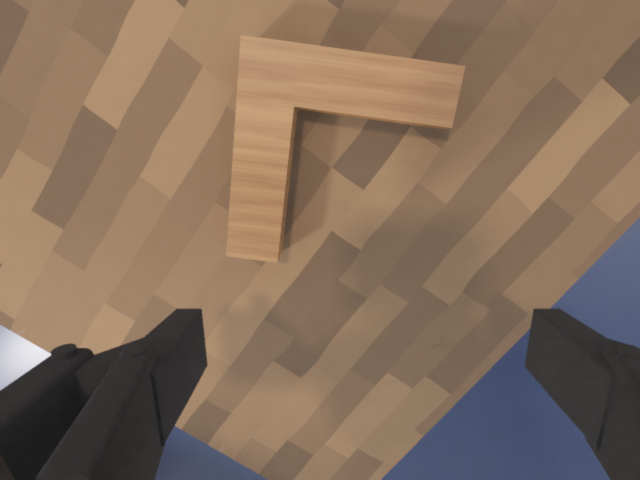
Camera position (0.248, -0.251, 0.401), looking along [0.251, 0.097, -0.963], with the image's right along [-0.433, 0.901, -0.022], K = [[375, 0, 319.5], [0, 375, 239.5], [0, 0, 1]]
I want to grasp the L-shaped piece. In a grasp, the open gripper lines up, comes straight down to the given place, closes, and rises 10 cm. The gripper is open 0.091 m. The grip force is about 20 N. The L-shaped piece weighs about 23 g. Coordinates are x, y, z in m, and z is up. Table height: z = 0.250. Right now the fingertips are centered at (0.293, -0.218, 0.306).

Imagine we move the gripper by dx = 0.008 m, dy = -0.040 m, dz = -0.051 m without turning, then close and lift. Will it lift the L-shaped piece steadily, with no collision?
Yes.

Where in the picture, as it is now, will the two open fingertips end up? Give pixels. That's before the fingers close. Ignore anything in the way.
(147, 250) and (369, 249)

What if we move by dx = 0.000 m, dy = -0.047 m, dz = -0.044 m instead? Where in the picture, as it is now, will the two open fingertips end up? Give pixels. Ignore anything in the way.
(127, 230) and (364, 229)

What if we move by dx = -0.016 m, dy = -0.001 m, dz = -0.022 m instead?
(240, 263) and (518, 263)

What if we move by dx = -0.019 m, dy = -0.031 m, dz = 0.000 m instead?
(121, 232) and (470, 230)

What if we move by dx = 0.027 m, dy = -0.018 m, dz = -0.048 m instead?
(179, 314) and (396, 314)
